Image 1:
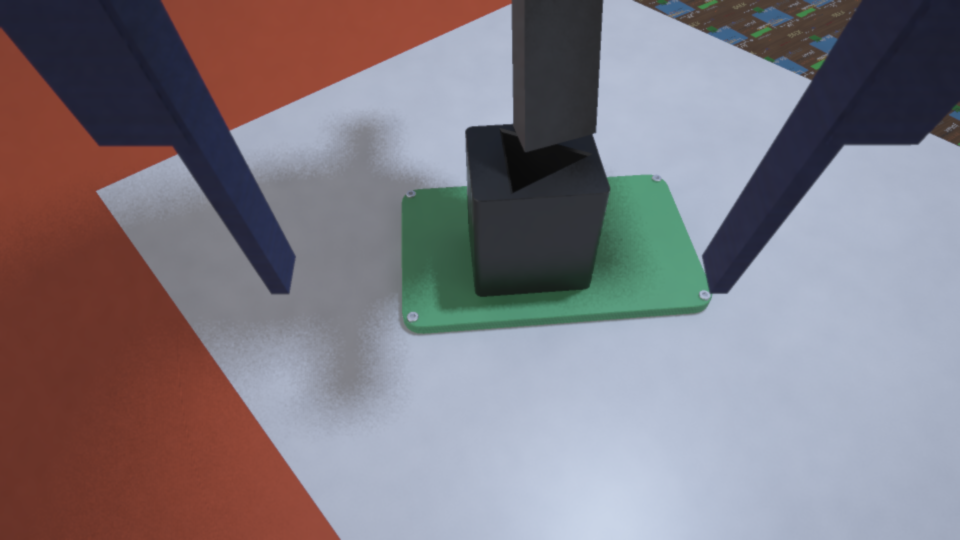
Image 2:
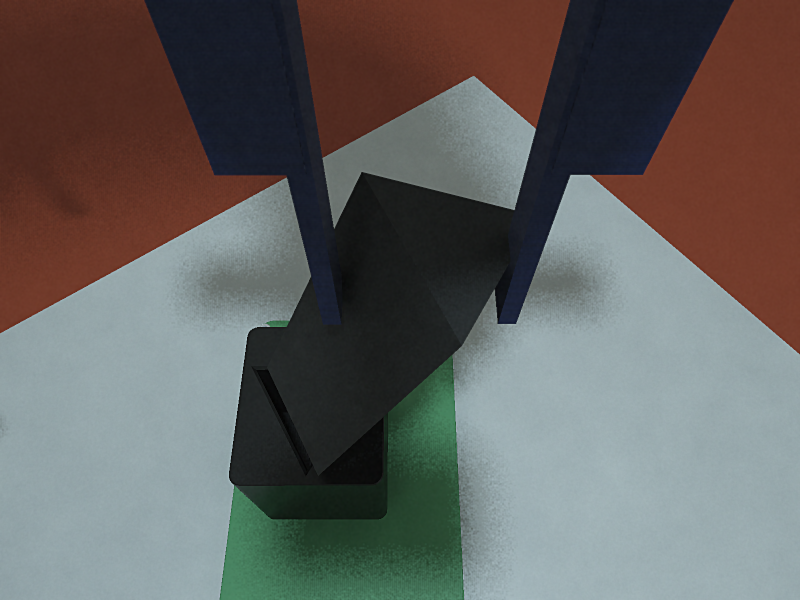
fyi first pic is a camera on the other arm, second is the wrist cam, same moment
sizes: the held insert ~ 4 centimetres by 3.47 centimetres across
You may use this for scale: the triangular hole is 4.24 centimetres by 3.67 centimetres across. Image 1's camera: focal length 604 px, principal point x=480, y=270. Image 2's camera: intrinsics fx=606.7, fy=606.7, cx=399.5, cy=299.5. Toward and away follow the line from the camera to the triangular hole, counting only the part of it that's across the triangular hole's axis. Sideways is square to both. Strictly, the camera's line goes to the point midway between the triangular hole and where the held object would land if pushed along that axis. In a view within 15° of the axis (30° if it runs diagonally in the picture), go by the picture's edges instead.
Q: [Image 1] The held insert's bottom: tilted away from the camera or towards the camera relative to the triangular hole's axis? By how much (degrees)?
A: Towards, 21°
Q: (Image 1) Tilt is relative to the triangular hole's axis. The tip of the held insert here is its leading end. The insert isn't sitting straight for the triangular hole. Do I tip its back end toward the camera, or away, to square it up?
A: Toward
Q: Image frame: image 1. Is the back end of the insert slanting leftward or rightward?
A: It slants leftward.
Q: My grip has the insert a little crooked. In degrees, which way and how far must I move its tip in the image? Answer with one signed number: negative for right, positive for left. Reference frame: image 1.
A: 4°
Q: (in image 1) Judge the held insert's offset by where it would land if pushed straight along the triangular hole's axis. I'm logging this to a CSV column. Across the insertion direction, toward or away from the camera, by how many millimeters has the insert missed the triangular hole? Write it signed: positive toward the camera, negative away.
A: -6.0
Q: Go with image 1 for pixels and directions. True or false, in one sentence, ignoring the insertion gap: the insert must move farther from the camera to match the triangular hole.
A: False, it must not move farther from the camera.
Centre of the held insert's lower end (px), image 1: x=544, y=136
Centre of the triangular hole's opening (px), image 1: x=534, y=157
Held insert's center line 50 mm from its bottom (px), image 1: x=546, y=14
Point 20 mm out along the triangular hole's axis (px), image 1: x=537, y=120
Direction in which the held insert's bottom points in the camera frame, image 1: [0.04, 0.87, 0.49]
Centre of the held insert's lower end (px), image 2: x=322, y=407
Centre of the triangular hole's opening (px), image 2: x=311, y=400
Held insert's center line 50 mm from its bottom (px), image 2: x=368, y=349
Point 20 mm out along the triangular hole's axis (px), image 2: x=303, y=379
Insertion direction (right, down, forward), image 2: [0.00, 0.49, 0.87]
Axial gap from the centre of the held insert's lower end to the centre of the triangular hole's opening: 7.3 mm
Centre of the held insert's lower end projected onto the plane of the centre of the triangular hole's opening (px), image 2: x=324, y=414
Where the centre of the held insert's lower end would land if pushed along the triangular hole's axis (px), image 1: x=543, y=149
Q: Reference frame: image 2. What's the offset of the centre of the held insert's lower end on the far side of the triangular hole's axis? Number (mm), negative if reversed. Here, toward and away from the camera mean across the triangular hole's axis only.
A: -6.5
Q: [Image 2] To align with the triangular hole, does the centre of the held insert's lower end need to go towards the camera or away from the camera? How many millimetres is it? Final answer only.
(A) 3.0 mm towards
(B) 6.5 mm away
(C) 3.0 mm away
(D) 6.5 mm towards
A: B
